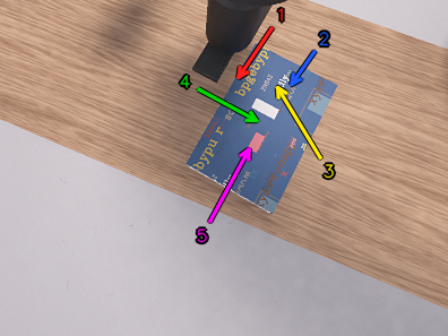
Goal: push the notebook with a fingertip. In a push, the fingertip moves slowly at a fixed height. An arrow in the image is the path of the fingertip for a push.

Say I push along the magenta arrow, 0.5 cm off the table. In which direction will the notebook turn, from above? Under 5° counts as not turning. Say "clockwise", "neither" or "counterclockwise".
neither
